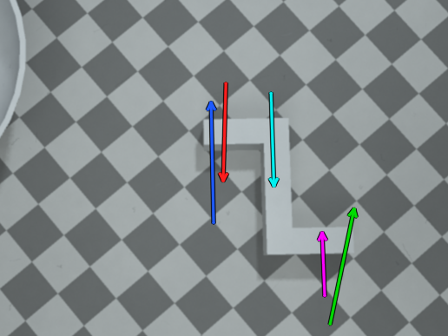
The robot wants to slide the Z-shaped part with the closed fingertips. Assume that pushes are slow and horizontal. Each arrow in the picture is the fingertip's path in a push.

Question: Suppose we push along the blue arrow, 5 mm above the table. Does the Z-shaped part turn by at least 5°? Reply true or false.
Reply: true
